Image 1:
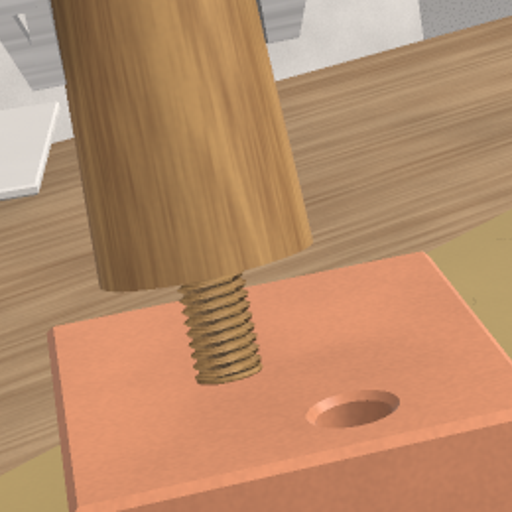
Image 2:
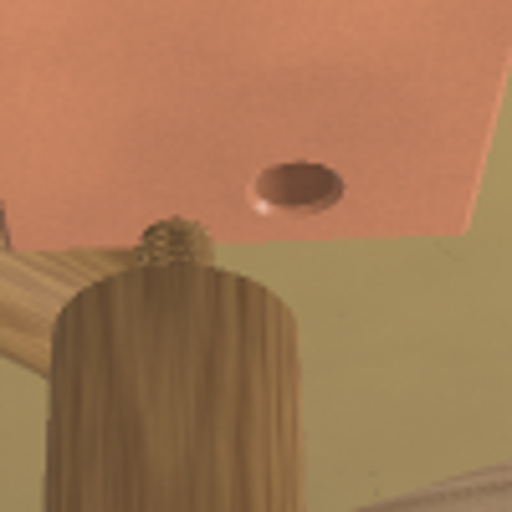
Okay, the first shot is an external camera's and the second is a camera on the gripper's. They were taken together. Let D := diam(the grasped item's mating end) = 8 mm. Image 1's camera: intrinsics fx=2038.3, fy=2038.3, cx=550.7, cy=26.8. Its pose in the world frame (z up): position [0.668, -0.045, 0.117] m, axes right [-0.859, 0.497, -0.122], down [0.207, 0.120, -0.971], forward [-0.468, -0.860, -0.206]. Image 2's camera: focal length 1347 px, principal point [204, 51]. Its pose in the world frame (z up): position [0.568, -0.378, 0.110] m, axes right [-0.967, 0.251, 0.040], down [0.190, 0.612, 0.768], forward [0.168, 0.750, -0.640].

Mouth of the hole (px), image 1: [353, 408]
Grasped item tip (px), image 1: [230, 375]
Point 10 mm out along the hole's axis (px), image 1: [340, 327]
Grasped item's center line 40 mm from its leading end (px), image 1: [160, 33]
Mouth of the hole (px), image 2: [294, 190]
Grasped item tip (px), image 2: [176, 241]
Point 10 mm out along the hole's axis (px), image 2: [302, 270]
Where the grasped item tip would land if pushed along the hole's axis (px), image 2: [174, 189]
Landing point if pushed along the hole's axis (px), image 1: [239, 429]
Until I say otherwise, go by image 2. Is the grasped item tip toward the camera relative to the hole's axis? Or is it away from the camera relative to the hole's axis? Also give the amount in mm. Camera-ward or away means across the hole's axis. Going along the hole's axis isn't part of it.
Toward, 2 mm
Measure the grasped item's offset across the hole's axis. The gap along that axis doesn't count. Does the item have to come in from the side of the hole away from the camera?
No
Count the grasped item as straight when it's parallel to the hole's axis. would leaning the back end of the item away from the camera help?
yes
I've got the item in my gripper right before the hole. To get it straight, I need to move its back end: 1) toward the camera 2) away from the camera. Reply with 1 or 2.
2
